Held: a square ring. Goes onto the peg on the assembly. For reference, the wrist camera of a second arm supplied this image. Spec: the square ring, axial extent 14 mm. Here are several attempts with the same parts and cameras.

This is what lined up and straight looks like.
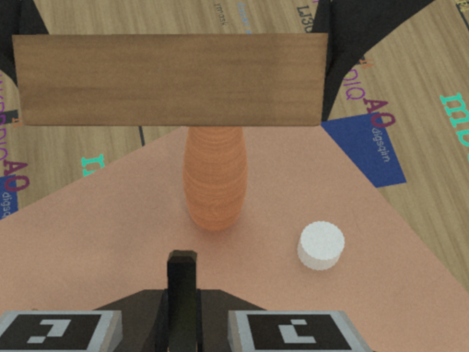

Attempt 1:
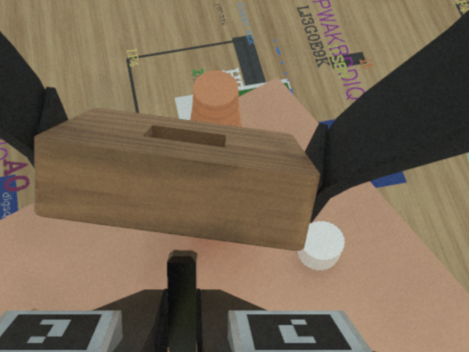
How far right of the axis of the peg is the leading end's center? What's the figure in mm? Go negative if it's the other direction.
-0.5

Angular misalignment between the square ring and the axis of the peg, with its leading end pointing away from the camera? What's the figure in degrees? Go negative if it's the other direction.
2

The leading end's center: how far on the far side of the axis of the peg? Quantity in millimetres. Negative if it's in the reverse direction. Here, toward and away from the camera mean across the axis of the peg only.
2.1
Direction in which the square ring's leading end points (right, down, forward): [-0.12, 0.91, 0.41]
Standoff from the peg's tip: 12.1 mm

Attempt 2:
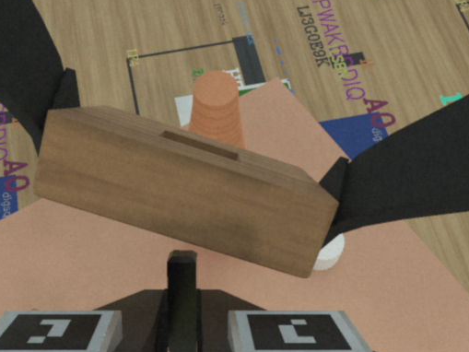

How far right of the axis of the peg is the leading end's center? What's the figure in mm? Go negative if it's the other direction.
-0.1

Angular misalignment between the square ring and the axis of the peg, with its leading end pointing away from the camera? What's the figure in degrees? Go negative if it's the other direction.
-2

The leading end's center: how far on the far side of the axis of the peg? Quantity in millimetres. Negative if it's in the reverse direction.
-4.4
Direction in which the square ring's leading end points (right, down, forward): [-0.29, 0.90, 0.33]
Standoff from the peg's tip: 11.3 mm
